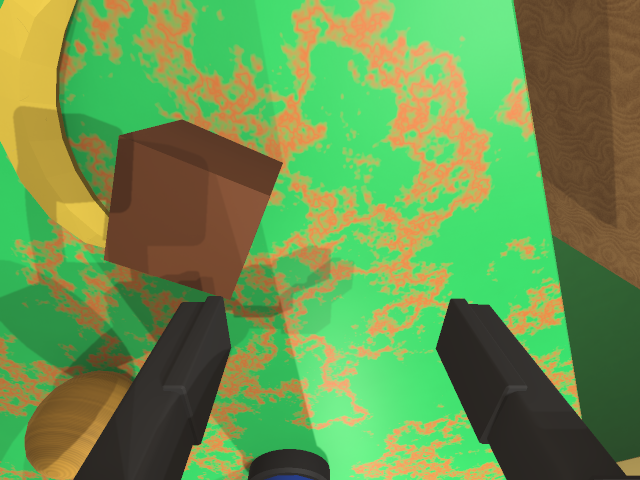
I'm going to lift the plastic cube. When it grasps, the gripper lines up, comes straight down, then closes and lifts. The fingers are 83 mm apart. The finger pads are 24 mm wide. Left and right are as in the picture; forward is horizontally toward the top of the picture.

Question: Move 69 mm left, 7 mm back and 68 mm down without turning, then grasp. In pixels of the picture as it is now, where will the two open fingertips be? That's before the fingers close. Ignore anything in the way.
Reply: (143, 252) and (282, 253)

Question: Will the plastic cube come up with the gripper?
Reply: No.
